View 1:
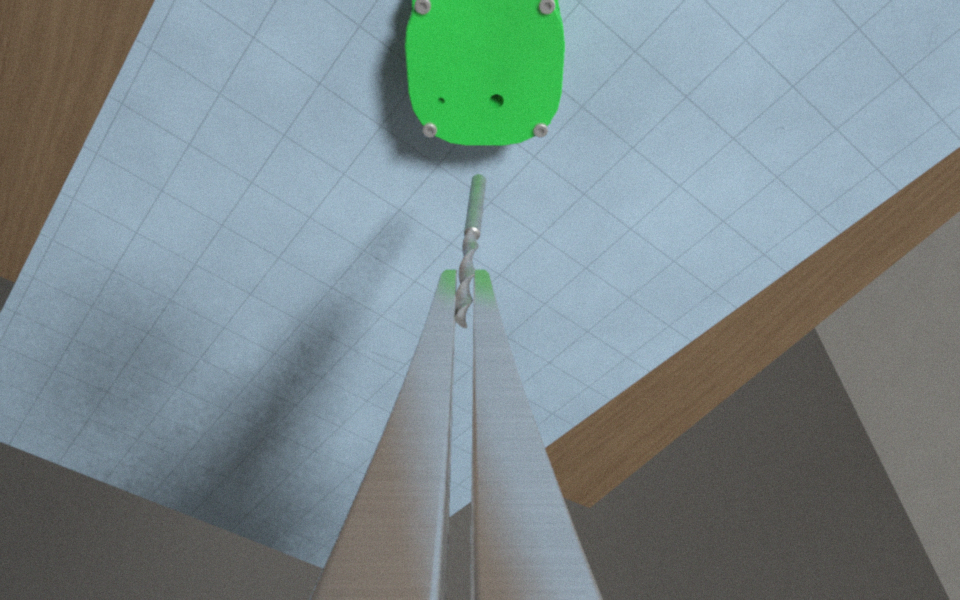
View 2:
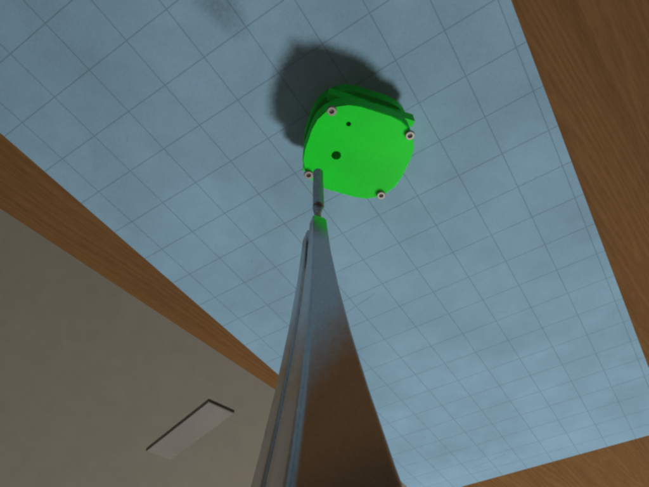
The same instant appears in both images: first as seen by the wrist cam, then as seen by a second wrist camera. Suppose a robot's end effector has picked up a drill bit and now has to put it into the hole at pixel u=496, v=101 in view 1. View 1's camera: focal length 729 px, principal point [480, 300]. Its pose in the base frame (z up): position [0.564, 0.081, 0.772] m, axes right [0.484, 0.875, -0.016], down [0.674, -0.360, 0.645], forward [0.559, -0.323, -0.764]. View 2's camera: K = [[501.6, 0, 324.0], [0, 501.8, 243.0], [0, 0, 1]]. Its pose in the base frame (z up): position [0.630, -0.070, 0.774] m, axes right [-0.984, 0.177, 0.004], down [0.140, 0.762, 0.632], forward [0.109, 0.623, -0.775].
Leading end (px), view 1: [479, 179]
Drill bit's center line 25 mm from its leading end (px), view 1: [472, 234]
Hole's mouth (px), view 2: [336, 155]
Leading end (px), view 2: [318, 172]
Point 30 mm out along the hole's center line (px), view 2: [337, 193]
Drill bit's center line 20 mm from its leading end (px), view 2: [318, 199]
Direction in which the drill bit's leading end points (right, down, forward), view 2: [-0.02, -0.59, 0.80]
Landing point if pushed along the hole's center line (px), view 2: [318, 140]
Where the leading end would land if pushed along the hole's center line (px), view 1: [480, 132]

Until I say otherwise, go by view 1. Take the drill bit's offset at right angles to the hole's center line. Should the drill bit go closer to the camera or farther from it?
Closer

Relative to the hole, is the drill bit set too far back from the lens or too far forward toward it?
Too far back from the lens, 9.8 mm.

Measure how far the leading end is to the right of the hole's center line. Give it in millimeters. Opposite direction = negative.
-4.4

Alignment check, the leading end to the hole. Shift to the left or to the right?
Right

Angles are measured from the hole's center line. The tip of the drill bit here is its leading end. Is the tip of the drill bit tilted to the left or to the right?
The tip is tilted to the right.

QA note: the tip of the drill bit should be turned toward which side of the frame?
Left

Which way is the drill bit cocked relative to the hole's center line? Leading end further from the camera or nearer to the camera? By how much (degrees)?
0°

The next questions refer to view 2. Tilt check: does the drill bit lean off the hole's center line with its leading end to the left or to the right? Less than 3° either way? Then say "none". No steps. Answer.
none
